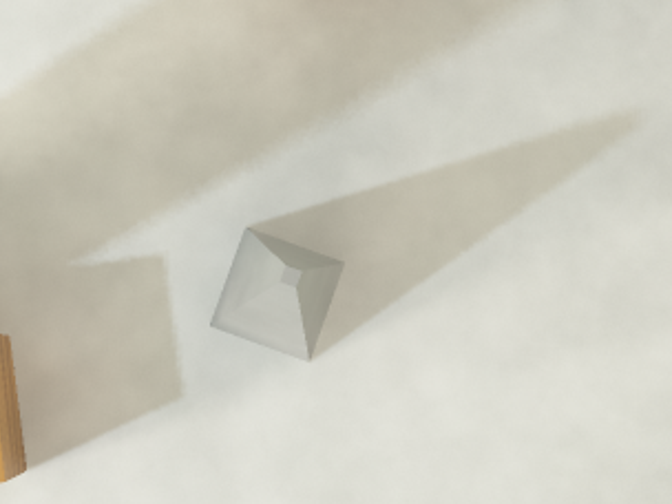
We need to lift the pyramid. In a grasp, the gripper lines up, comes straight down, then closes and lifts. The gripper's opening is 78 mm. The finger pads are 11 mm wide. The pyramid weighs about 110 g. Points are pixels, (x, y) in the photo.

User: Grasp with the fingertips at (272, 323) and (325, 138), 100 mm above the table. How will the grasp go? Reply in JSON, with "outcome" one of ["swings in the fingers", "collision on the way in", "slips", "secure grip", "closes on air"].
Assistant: {"outcome": "secure grip"}
